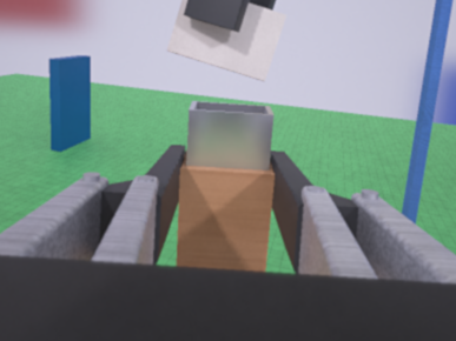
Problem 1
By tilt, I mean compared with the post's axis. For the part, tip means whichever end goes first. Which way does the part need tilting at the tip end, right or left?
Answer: Right

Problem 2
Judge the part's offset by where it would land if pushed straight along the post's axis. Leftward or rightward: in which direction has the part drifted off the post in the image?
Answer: Leftward

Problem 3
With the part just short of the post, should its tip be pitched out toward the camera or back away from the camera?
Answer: Back away from the camera
